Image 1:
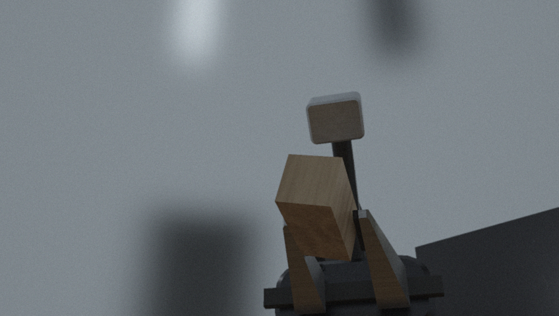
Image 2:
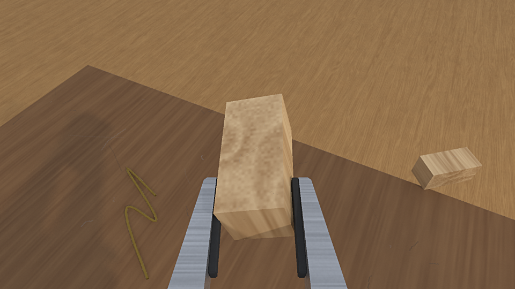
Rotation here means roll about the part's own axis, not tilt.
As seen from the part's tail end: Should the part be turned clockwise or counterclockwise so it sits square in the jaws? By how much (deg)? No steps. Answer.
14° clockwise
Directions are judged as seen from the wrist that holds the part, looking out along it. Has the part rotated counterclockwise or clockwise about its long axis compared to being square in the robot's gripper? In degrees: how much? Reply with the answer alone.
14° counterclockwise
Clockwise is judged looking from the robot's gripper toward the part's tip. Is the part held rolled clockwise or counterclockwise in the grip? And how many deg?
14° counterclockwise
